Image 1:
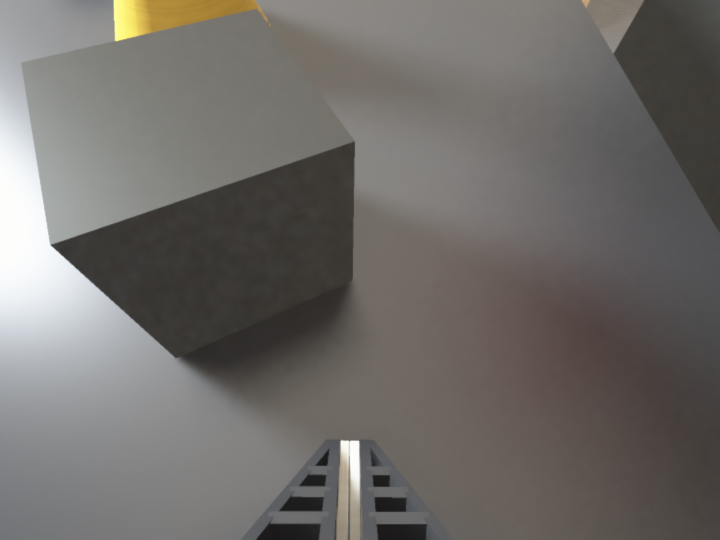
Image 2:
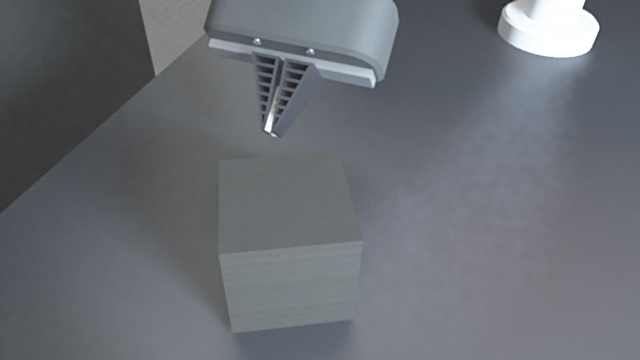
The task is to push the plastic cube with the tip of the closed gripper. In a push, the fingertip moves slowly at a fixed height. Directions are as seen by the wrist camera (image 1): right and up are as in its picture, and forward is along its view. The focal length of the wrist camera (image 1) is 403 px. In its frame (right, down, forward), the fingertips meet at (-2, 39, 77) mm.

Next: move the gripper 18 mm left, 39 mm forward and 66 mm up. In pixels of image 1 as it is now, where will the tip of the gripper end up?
(292, 178)

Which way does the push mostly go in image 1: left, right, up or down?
up

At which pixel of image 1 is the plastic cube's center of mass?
(214, 190)

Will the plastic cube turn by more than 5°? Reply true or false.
true

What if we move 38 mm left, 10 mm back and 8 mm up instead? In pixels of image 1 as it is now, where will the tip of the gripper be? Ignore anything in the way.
(121, 454)

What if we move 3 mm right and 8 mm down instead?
(367, 514)
